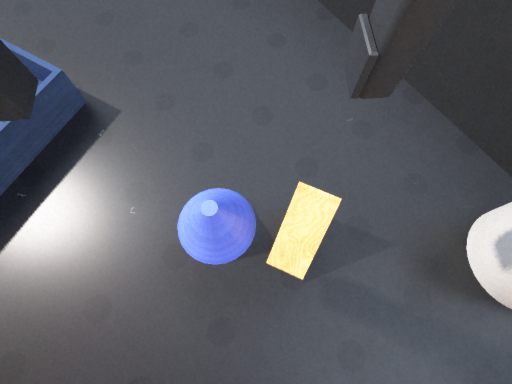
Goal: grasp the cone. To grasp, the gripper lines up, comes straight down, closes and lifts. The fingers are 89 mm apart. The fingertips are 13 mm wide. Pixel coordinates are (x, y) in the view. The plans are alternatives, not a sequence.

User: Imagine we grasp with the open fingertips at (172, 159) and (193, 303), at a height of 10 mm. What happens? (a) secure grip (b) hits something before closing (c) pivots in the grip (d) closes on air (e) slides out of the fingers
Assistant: e

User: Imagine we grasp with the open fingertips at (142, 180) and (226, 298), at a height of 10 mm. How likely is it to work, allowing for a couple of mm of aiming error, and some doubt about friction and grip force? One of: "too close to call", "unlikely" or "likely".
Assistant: unlikely

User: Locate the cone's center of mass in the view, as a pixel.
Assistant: (214, 220)
